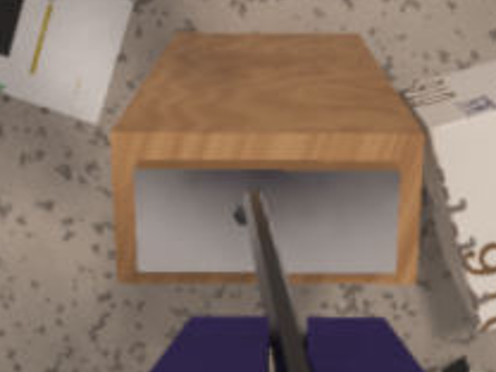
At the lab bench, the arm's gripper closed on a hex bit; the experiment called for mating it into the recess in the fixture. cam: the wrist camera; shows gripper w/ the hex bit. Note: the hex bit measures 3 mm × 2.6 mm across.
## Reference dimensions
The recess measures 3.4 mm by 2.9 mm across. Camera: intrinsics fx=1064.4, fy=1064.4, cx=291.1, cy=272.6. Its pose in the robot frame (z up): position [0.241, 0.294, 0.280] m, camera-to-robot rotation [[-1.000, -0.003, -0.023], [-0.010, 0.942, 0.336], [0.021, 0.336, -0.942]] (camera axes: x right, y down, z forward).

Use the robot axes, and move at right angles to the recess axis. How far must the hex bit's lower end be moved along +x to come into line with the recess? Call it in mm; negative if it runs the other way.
+1.5
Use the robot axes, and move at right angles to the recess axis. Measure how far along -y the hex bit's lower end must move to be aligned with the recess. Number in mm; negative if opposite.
-5.1
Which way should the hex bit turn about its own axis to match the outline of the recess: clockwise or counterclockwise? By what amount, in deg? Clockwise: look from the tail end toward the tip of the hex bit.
Hard to tell from this view: probably between 13 degrees clockwise and 16 degrees counterclockwise. A closer look or another angle would help.
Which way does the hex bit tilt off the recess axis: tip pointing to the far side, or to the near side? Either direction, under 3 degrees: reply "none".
far side
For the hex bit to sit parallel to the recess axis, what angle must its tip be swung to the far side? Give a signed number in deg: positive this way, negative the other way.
-6
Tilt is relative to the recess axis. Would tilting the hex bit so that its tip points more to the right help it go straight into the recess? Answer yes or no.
yes
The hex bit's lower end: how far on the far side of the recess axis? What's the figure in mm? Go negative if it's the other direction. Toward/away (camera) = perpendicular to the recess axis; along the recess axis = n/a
-5.2
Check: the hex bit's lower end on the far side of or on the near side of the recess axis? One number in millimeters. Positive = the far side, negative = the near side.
-5.2
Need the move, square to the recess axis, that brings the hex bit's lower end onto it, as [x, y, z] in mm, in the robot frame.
[1.5, 5.1, 0.0]
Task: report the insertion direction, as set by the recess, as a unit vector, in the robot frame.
[0.00, 0.00, -1.00]
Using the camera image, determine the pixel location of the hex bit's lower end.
[253, 199]
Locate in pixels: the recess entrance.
[244, 215]
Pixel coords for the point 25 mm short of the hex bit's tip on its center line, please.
[262, 237]
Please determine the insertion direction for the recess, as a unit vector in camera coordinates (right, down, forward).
[-0.02, -0.34, 0.94]
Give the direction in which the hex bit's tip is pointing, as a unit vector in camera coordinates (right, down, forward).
[-0.08, -0.25, 0.97]
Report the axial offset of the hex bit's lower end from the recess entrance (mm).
9.2 mm
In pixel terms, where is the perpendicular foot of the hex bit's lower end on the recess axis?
[242, 233]
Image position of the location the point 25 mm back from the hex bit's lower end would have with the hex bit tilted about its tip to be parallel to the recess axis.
[250, 256]
